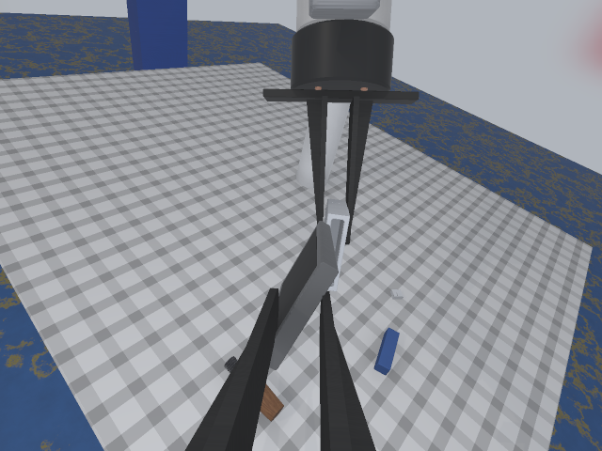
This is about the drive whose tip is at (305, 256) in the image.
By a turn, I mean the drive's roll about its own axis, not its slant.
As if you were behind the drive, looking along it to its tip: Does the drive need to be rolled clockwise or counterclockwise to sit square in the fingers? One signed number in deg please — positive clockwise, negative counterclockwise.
-27
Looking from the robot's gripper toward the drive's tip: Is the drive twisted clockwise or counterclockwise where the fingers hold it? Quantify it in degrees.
clockwise, 27 deg
